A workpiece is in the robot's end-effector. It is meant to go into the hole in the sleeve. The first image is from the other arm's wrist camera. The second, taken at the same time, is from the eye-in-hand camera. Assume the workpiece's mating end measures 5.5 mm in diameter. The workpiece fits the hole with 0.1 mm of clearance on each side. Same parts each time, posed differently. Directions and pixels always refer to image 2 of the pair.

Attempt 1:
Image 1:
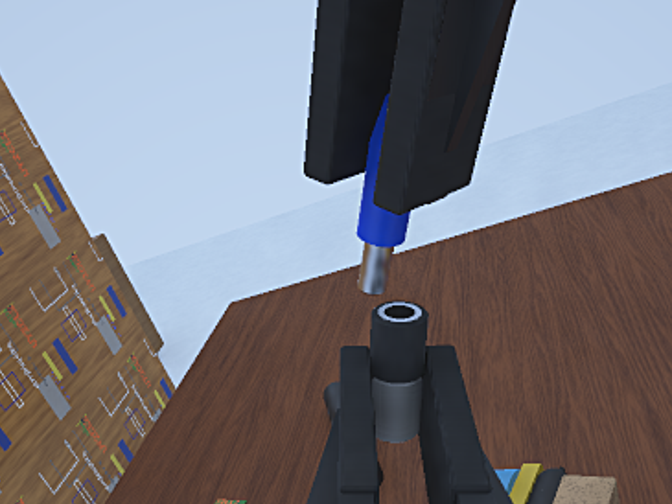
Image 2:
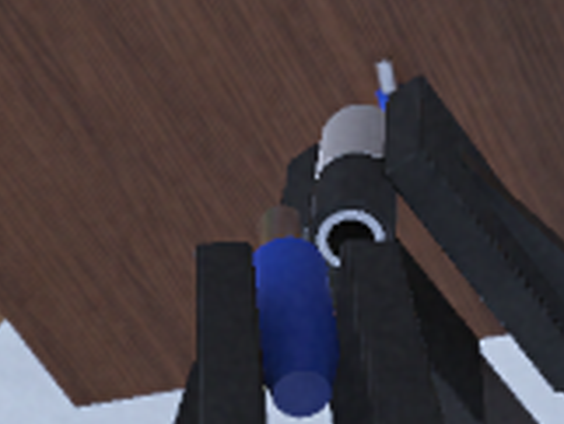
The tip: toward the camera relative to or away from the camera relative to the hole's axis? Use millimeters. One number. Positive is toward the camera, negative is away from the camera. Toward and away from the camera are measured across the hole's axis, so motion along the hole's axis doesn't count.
2
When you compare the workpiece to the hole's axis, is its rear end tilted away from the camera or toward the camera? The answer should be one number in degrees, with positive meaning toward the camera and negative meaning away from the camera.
1

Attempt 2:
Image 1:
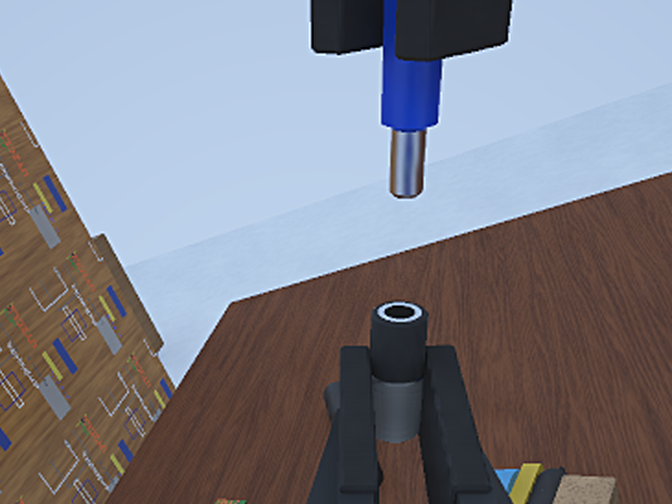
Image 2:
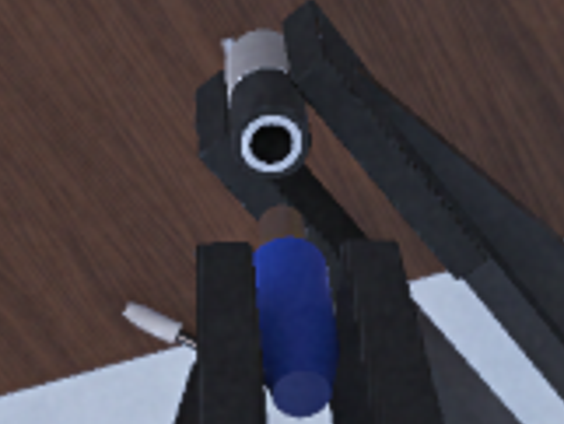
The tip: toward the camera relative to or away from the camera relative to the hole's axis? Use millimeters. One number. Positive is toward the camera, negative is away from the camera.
0
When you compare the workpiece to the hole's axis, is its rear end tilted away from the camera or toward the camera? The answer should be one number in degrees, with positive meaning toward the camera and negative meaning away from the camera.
0

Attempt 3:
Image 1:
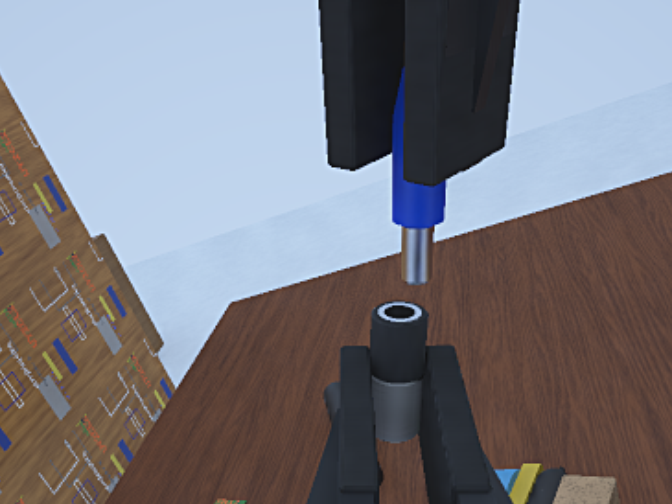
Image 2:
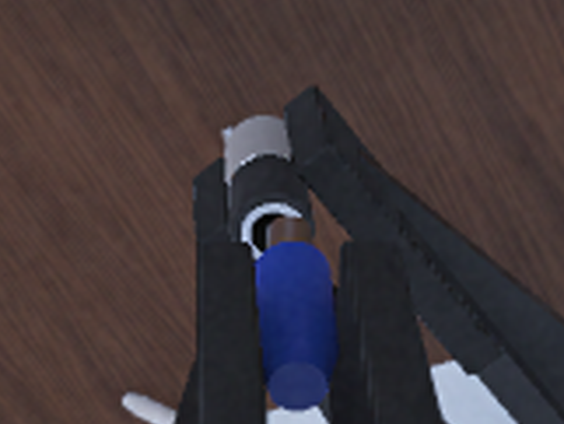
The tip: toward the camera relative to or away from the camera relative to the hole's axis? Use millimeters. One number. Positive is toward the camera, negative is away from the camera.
2

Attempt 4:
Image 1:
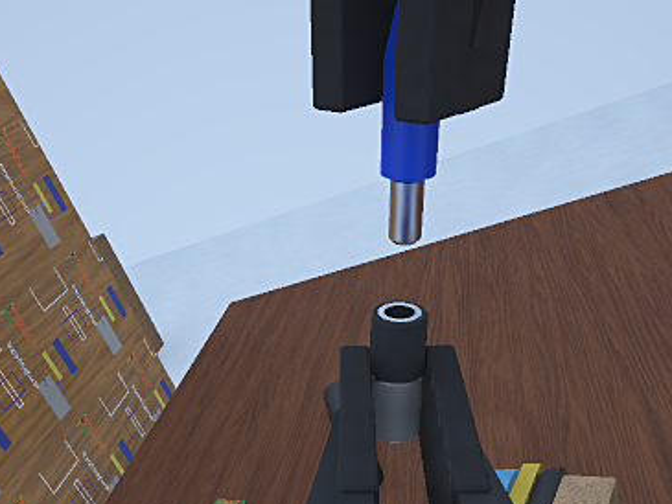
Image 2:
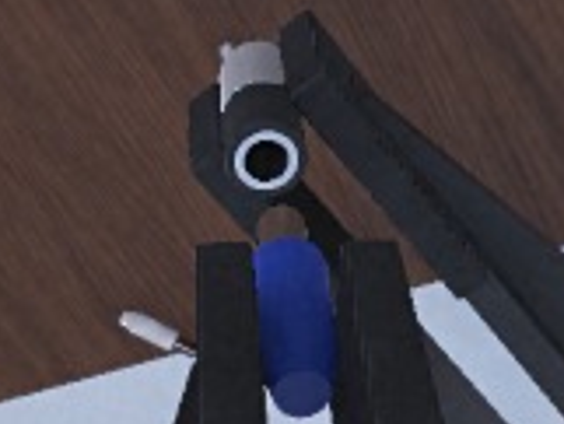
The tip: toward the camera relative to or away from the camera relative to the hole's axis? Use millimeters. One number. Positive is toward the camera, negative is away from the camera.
-1
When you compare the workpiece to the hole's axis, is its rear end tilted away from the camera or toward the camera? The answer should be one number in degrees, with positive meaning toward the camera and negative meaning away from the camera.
0
